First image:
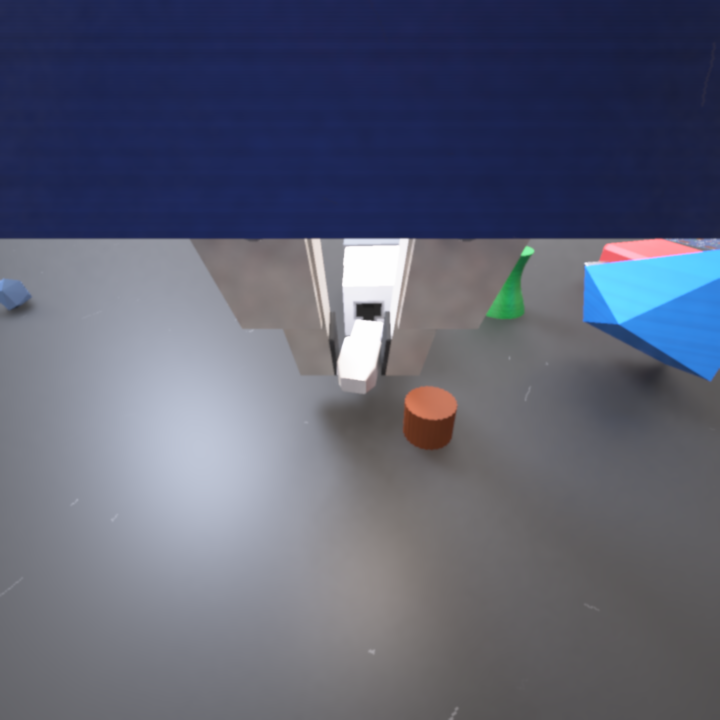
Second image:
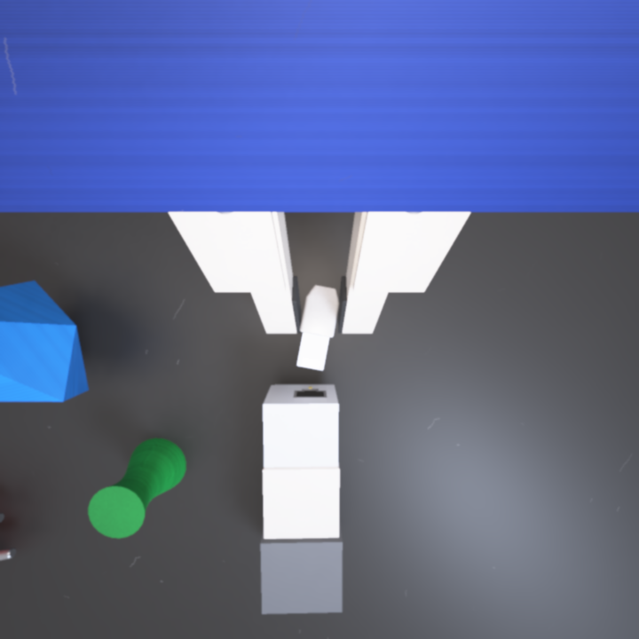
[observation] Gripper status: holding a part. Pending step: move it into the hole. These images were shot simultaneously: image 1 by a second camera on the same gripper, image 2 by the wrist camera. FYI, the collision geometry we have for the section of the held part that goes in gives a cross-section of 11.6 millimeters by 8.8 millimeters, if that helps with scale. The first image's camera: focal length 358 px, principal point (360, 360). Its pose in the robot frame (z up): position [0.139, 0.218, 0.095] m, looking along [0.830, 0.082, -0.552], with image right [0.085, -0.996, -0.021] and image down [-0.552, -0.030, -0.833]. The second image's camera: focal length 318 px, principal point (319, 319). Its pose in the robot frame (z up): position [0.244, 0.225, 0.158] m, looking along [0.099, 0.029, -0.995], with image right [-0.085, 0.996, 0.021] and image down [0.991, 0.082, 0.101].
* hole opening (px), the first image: (368, 310)
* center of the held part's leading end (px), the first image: (369, 327)
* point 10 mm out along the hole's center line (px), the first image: (369, 319)
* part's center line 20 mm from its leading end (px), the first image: (361, 356)
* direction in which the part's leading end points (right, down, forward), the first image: [0.18, -0.67, 0.72]
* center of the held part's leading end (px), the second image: (310, 367)
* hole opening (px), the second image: (310, 394)
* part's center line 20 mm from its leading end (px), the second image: (318, 323)
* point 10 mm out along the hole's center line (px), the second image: (310, 371)
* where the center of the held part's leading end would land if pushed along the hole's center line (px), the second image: (310, 391)
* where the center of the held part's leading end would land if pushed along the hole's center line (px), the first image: (368, 315)
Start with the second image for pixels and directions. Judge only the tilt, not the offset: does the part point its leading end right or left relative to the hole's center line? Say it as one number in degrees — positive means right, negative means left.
-11
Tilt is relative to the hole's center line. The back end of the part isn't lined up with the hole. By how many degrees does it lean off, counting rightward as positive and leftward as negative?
+11°
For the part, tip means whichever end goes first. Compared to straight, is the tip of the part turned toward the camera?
Yes
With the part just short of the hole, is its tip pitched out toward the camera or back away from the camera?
Out toward the camera
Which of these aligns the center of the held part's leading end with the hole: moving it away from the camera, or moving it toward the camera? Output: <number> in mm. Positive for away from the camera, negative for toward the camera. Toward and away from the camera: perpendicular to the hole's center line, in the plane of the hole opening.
-3
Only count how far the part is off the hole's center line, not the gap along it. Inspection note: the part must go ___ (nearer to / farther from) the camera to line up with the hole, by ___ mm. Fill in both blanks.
Nearer to, 3 mm
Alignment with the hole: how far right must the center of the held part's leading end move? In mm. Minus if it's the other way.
0
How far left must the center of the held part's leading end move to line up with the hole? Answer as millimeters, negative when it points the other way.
0
